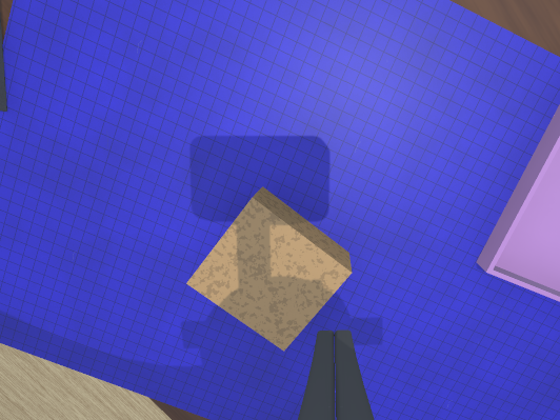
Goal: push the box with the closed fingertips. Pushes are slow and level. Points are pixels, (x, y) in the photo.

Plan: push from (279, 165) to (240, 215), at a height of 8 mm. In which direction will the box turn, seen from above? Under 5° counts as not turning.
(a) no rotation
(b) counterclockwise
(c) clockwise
b
